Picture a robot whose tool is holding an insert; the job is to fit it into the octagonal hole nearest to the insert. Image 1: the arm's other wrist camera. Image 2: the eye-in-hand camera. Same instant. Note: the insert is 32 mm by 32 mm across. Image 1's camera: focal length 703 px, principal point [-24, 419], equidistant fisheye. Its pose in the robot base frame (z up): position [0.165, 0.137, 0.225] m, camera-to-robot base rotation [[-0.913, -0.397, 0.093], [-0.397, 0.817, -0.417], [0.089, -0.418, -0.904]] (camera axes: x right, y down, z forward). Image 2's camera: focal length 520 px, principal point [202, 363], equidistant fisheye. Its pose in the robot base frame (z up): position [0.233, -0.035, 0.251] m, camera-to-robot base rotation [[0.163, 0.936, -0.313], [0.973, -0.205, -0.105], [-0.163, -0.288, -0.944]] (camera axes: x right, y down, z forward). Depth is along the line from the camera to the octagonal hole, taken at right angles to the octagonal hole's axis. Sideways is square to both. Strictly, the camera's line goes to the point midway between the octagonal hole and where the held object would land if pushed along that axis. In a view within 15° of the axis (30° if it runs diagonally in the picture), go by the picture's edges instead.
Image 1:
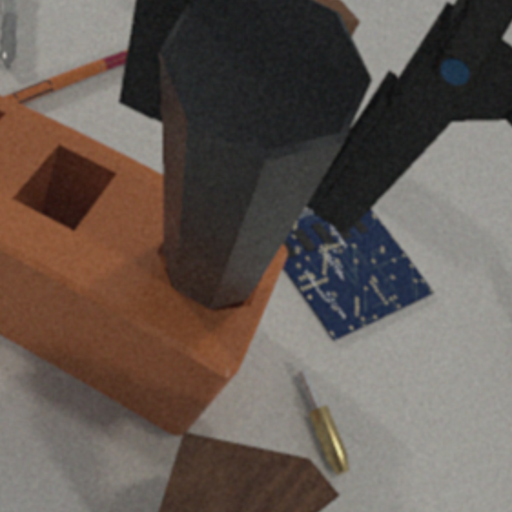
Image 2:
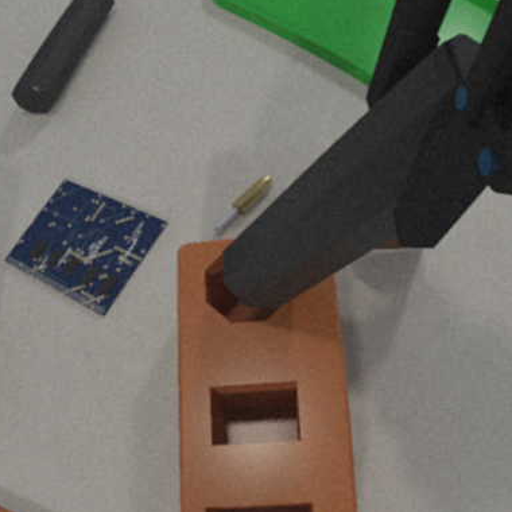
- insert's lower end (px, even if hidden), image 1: [214, 258]
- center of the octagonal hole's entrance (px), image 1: [210, 264]
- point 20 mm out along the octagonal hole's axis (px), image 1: [232, 227]
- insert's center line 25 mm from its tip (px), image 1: [220, 238]
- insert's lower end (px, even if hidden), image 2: [257, 273]
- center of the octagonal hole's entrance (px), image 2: [247, 282]
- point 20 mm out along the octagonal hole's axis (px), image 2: [242, 260]
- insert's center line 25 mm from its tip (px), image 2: [286, 250]
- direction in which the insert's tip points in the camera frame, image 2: [-0.36, 0.21, 0.91]
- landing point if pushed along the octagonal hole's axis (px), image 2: [258, 281]
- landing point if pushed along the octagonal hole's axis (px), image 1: [205, 273]
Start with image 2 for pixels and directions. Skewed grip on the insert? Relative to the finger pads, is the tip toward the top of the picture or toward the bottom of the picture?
up
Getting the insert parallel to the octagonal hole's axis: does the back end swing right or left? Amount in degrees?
29 degrees left
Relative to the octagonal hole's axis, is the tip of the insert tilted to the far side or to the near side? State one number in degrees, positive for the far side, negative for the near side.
8
